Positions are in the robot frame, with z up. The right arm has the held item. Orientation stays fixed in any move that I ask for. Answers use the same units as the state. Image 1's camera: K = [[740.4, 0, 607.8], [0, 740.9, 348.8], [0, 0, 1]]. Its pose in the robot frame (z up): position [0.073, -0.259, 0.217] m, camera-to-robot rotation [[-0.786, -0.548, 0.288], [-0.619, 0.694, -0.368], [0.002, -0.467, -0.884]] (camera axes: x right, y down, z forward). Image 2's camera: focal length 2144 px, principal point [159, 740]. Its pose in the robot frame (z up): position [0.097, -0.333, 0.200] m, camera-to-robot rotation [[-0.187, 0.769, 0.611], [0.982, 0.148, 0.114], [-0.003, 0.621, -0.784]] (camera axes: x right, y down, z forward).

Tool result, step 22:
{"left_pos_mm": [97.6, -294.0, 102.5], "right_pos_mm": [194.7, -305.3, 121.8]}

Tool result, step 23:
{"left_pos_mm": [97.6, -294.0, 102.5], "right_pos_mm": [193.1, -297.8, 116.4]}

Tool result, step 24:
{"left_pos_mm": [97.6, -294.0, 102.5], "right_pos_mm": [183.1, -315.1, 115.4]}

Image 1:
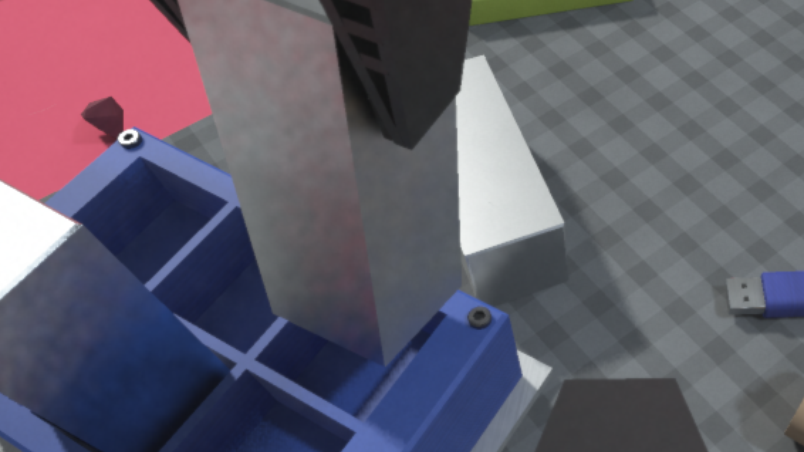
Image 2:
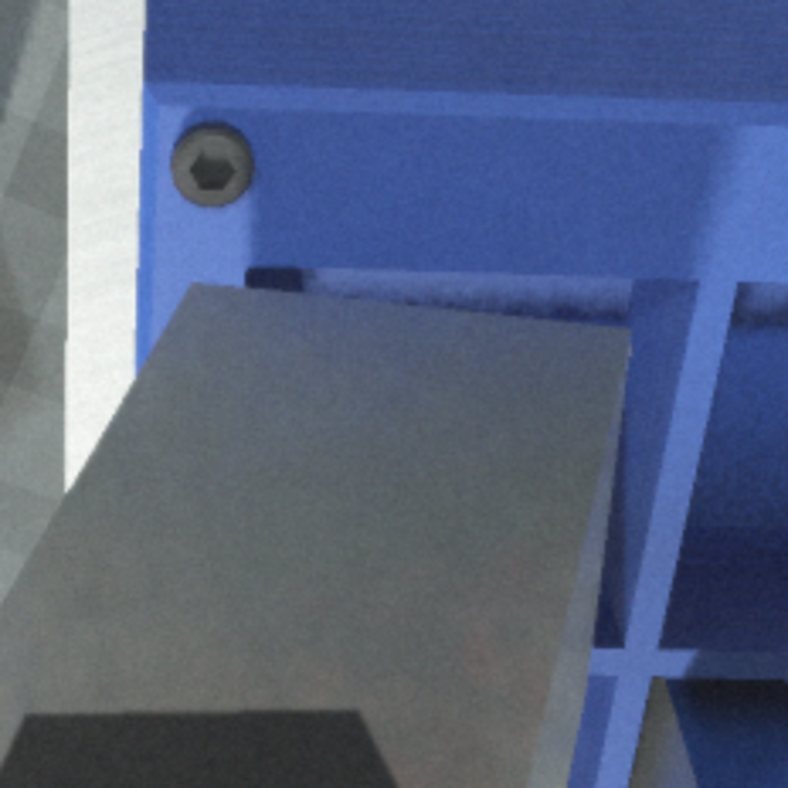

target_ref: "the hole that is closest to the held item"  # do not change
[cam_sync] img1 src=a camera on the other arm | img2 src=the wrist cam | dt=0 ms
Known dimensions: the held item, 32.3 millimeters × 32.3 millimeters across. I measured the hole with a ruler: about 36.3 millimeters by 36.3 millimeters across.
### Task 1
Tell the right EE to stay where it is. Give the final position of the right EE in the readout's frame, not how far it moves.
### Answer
[183.1, -315.1, 115.4]
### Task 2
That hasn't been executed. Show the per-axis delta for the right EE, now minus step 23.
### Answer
[-10.0, -17.3, -1.0]
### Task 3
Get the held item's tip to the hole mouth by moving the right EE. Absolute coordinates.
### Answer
[189.0, -308.0, 100.5]
